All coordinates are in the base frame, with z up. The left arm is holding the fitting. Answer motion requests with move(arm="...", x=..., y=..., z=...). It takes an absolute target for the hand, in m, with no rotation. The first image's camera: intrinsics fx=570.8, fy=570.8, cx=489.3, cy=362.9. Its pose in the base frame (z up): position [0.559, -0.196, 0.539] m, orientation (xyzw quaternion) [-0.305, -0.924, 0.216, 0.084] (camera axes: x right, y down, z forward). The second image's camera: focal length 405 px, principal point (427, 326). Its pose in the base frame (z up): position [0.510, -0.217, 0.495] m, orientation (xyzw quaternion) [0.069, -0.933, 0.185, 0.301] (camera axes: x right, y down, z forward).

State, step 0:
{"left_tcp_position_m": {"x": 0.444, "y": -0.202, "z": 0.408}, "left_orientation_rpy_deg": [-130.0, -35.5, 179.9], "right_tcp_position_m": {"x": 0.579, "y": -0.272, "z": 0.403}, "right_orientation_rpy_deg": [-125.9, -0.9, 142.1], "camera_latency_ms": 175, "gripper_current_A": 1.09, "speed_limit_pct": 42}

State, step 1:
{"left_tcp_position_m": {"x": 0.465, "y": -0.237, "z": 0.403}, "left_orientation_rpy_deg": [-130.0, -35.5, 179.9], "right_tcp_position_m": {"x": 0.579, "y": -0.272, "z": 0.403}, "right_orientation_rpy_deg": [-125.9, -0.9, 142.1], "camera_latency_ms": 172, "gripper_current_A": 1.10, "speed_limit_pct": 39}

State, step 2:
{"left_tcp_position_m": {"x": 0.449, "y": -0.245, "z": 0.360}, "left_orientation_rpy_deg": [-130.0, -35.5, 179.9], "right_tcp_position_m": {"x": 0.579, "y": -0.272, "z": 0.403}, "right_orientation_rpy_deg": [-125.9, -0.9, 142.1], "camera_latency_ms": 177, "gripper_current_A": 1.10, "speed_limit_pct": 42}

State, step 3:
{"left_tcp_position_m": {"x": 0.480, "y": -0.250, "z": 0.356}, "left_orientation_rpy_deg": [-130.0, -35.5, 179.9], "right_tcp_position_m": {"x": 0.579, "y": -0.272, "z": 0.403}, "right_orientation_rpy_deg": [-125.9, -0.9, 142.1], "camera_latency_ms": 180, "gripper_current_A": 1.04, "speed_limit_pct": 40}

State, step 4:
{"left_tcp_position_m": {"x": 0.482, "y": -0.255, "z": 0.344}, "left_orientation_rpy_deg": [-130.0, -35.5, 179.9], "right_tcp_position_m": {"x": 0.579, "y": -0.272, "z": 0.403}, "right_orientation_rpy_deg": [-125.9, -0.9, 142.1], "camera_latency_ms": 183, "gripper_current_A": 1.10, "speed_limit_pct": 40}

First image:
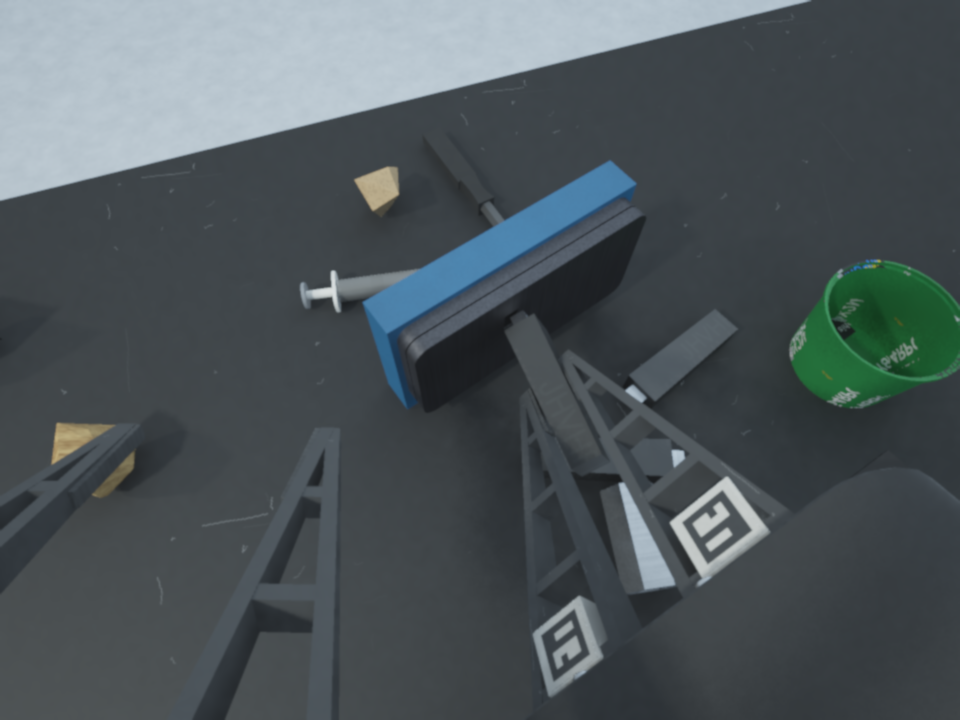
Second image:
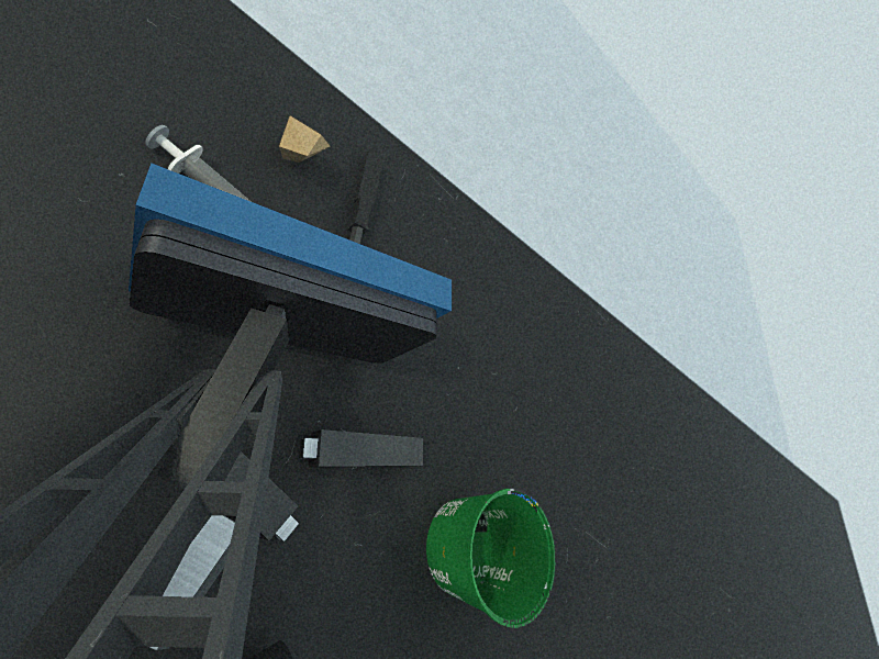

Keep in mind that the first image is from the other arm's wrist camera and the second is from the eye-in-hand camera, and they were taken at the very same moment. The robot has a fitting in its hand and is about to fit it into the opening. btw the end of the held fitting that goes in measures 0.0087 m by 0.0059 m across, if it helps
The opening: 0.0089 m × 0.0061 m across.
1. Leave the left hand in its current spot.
move(arm="left", x=0.482, y=-0.255, z=0.344)
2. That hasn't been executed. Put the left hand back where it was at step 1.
move(arm="left", x=0.465, y=-0.237, z=0.403)
